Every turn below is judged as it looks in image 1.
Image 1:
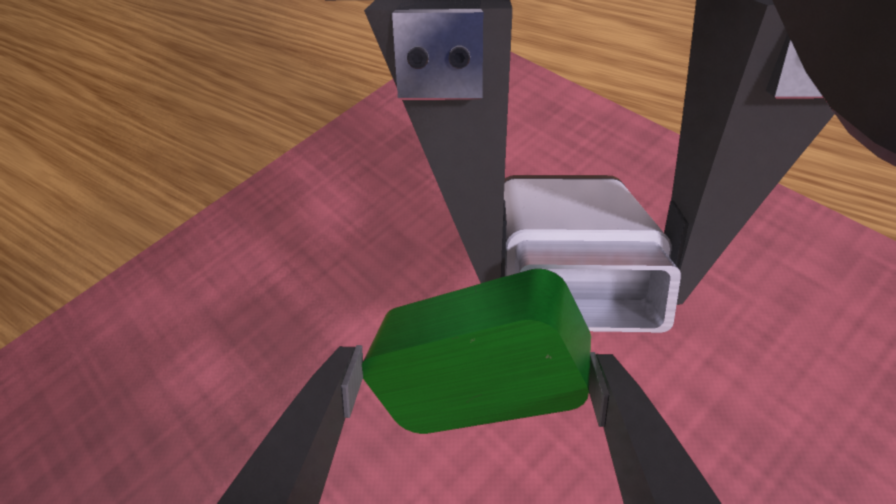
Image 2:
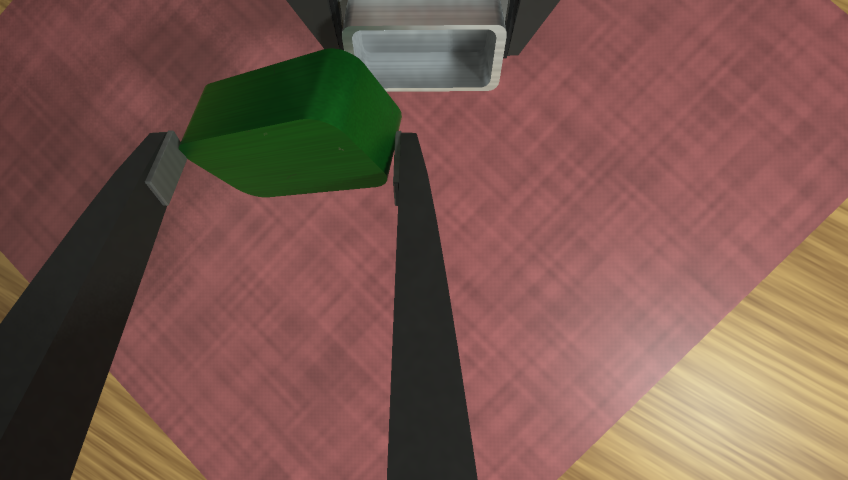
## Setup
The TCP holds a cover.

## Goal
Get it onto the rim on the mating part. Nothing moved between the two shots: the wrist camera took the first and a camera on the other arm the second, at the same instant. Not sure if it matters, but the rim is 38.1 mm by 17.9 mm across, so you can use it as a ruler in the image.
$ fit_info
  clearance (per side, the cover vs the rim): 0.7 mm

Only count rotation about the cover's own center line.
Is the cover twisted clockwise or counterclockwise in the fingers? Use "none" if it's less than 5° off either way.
Counterclockwise
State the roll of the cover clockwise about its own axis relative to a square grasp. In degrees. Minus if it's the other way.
-28
